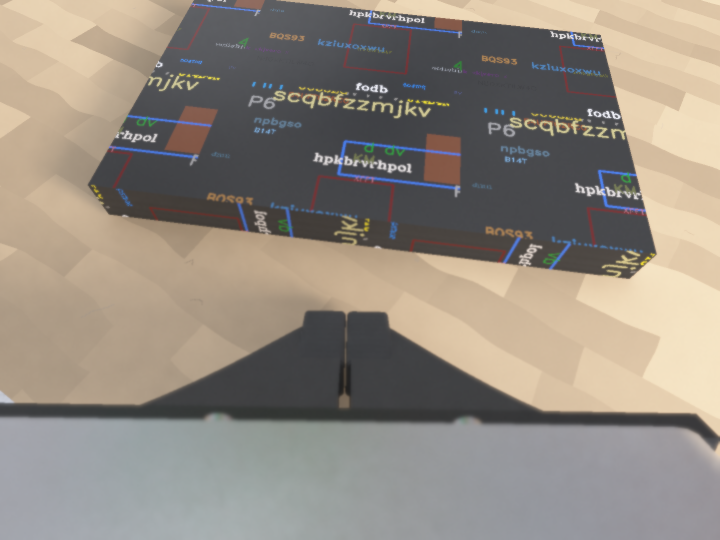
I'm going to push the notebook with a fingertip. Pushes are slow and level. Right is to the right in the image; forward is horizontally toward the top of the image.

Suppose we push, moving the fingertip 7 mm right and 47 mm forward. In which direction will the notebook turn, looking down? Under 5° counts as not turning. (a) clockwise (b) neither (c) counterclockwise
b

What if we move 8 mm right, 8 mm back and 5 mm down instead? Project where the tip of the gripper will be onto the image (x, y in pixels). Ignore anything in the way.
(379, 366)

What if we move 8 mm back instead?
(345, 359)

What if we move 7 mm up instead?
(346, 314)

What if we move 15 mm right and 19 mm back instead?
(411, 406)

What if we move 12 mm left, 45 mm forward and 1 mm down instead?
(306, 186)
